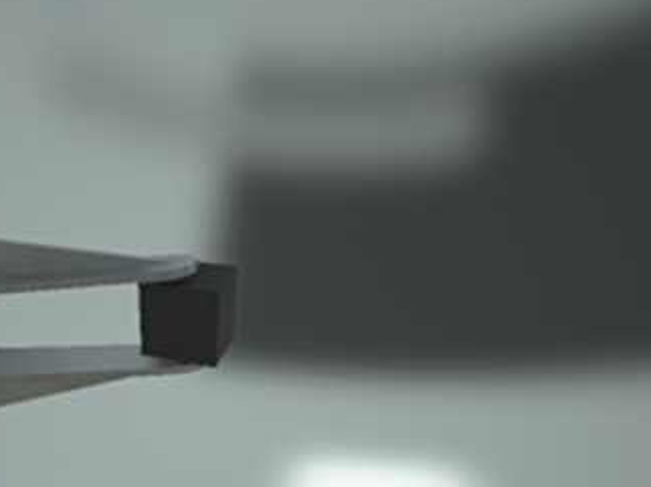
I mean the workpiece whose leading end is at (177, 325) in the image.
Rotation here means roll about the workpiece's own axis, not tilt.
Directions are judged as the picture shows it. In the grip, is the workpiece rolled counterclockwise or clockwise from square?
Clockwise
